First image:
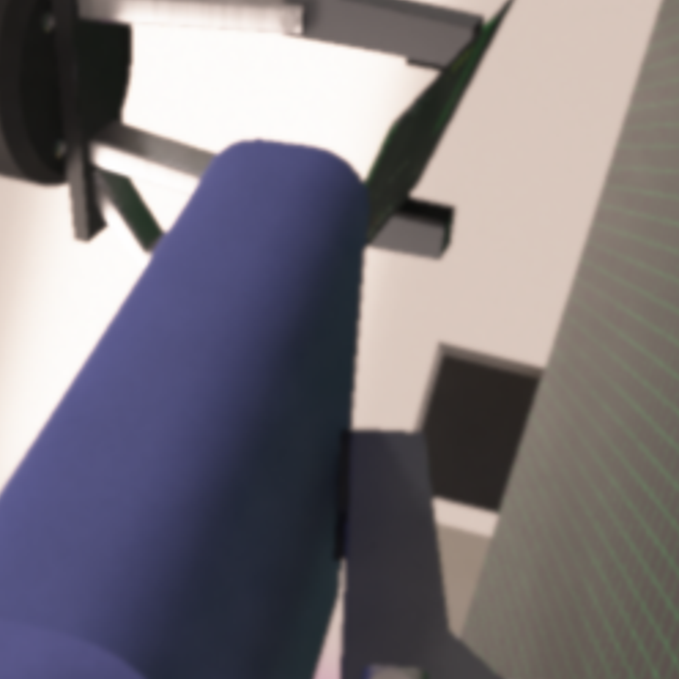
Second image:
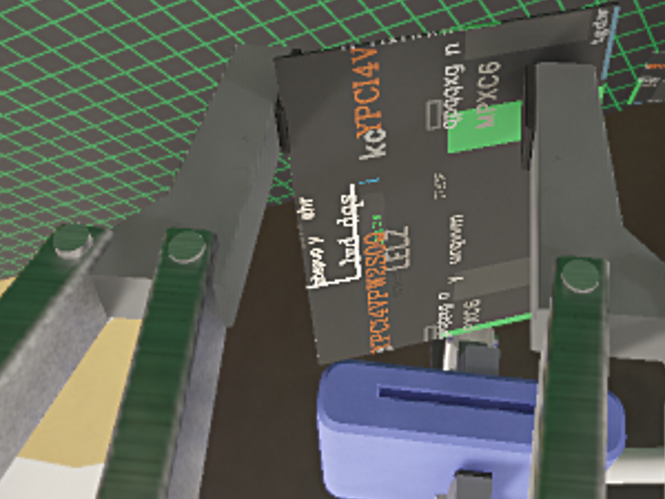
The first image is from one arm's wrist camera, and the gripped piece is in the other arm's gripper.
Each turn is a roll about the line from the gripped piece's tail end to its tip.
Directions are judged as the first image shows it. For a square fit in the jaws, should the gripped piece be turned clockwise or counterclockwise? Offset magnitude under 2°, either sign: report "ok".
Counterclockwise
